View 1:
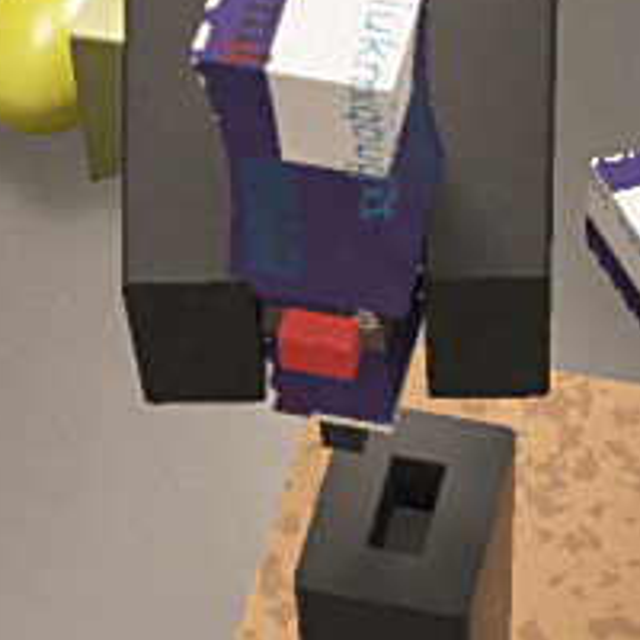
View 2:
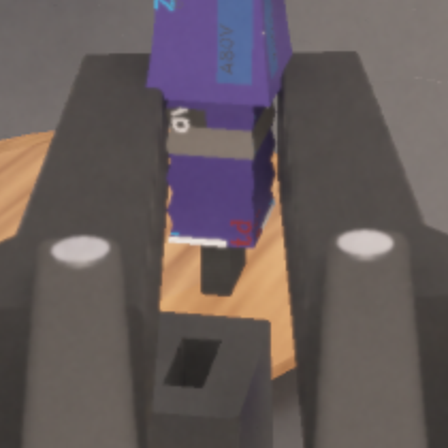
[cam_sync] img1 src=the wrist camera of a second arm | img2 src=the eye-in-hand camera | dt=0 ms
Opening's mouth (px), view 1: (406, 505)
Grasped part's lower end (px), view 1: (355, 409)
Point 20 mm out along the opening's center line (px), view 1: (403, 360)
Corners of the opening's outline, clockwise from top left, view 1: (393, 455), (445, 465), (420, 556), (366, 546)
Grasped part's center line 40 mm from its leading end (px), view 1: (327, 100)
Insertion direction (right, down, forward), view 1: [0.00, 0.52, 0.86]
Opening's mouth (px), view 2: (192, 361)
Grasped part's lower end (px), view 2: (224, 279)
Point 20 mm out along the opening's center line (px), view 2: (186, 220)
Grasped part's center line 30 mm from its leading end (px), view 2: (221, 43)
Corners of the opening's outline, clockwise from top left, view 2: (183, 337), (221, 340), (202, 387), (163, 384)
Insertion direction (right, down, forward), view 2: [-0.01, 0.92, 0.40]
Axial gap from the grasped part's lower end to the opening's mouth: 12 mm
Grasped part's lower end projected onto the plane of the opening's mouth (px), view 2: (227, 365)
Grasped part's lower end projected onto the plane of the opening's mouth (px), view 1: (359, 496)

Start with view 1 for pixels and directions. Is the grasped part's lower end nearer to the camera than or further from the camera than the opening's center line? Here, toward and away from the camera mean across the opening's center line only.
Further

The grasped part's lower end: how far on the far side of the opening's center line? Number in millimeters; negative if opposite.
1

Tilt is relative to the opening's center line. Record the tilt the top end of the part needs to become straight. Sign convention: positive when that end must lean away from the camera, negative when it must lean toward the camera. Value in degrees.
5°

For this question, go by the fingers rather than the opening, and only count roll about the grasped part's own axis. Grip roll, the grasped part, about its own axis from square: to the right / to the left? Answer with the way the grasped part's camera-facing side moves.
Left

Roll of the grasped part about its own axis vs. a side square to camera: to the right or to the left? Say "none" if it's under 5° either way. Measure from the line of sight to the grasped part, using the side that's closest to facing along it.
Left

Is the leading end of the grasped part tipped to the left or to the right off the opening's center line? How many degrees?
Right, 1°

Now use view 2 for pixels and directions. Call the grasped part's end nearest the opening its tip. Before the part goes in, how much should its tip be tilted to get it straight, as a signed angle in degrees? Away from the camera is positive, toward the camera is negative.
+5°
